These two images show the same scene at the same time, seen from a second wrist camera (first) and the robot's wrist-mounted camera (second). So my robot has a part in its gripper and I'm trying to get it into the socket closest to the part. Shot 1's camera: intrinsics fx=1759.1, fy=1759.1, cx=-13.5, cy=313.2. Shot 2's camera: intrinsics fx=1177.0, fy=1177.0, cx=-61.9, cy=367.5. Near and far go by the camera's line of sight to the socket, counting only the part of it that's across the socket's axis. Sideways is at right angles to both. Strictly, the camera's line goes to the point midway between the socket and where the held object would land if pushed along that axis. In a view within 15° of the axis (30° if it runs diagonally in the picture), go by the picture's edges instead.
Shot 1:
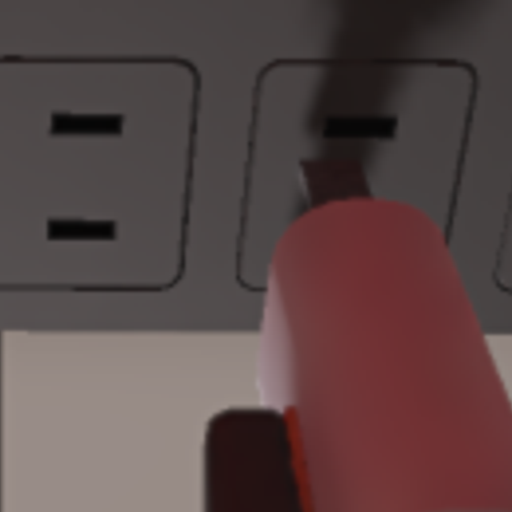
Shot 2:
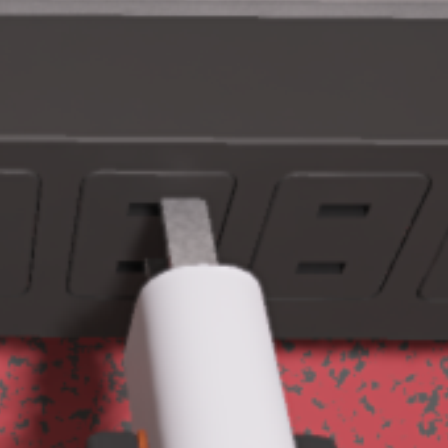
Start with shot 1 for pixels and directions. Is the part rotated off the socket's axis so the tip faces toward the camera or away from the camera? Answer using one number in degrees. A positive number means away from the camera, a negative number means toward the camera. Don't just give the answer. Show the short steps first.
If it were straight, the part would be seen about 33° from end-on
It's seen about 33° from end-on
Its tail end leans 33 - 33 = 0°
So: 0
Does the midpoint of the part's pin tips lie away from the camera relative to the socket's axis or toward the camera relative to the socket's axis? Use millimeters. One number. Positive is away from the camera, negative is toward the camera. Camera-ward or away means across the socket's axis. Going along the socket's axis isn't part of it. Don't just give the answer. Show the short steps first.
Shot 1: tip at (319, 216), socket at (352, 180)
Shot 2: tip at (174, 231), socket at (146, 238)
Let g be the gap along the axis, d the offset away from shot 1's camera, and s the offset to the right in shot 1
s ≈ -4.4 mm
In shot 1 it looks 2.4 mm out along the axis: 0.53 g + 0.85 d + 0.02 s = 2.4
In shot 2 it looks -0.4 mm out along the axis: 0.74 g - 0.67 d + 0.09 s = -0.4
Solving: g = 1.7 mm, d = 1.9 mm
So: +1.9
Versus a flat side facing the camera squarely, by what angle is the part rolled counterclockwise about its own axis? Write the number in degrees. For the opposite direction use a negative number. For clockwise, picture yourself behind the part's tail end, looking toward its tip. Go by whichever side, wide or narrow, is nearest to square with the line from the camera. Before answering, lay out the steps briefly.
Across its tip, its midline runs from (289, 216) to (349, 217)
Square to the camera, that would run from (290, 225) to (348, 207)
So it's rolled about 22° clockwise
So: -22
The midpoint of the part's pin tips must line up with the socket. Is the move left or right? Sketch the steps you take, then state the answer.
Tip at (319, 216), socket at (352, 180)
Gap along the axis ≈ 1.7 mm
Pushed straight in, it lands at (316, 208)
Its miss has a component of 42.8 px left
Scale that way ≈ 9.68 px/mm
Offset = 42.8 / 9.68 = 4.4 mm
So: right
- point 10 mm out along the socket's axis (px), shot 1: (370, 230)
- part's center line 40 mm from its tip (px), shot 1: (392, 456)
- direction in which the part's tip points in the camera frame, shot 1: [0.00, -0.56, 0.83]
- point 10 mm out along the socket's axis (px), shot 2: (153, 288)
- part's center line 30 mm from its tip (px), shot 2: (200, 395)
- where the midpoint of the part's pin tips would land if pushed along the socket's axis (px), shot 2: (172, 223)
